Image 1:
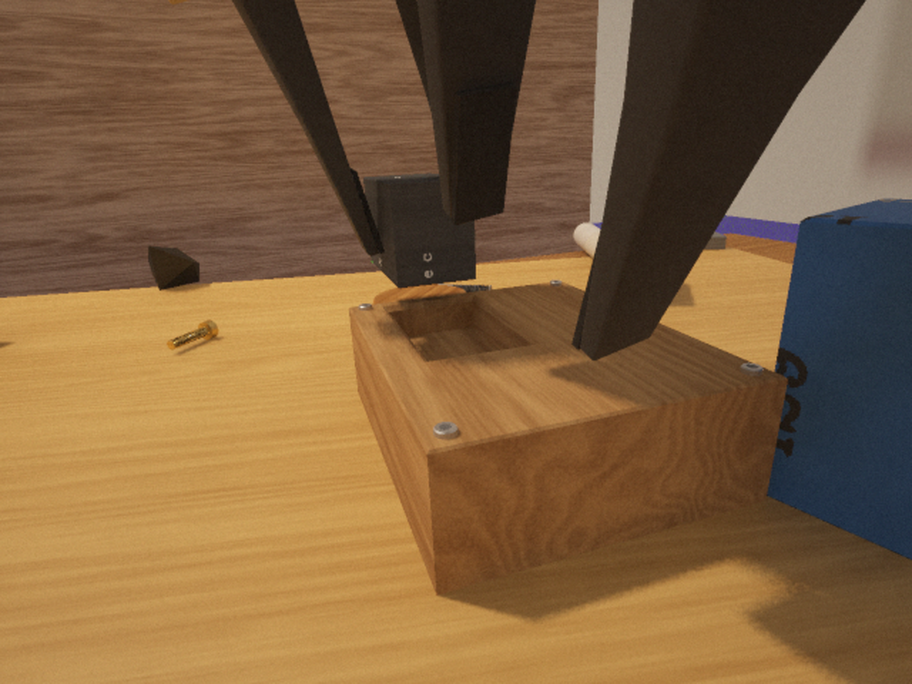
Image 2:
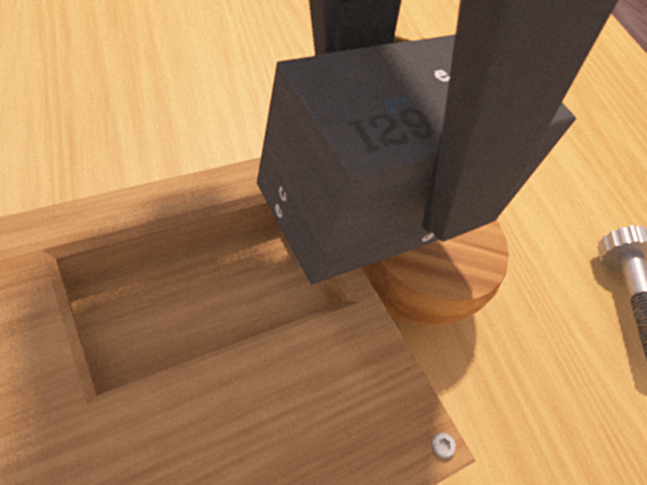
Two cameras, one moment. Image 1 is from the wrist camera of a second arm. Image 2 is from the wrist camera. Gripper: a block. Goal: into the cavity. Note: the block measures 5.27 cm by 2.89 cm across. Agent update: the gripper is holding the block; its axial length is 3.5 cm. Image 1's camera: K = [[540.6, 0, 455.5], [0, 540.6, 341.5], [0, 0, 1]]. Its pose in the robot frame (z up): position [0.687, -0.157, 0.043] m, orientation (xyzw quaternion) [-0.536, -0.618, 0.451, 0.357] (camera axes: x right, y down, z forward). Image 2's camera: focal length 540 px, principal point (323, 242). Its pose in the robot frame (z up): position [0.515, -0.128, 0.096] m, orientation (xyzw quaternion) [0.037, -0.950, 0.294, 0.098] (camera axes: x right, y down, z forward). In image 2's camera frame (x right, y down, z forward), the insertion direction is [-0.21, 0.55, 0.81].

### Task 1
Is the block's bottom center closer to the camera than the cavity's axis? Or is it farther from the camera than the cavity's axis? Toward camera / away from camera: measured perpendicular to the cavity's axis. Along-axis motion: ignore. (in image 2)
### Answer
farther
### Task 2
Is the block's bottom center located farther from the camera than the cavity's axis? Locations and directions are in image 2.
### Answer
yes
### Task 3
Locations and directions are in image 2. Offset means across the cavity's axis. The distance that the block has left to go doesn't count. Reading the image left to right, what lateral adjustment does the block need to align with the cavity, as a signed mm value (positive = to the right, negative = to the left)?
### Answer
-33.3 mm
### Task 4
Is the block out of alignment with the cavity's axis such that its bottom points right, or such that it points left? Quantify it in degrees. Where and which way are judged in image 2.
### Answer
0 degrees
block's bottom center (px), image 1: (418, 270)
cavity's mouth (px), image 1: (454, 322)
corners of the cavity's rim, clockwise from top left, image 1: (388, 307), (471, 296), (537, 341), (429, 358)
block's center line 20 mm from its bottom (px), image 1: (415, 218)
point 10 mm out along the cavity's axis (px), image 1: (452, 293)
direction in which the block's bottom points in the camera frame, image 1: [0.04, 0.94, 0.34]
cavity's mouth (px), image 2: (207, 276)
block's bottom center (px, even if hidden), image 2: (380, 203)
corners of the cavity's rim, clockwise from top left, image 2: (53, 254), (290, 191), (350, 297), (95, 392)
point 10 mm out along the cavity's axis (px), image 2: (209, 252)
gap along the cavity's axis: 9.3 mm
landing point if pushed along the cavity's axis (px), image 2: (369, 225)
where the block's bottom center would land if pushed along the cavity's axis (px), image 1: (420, 292)
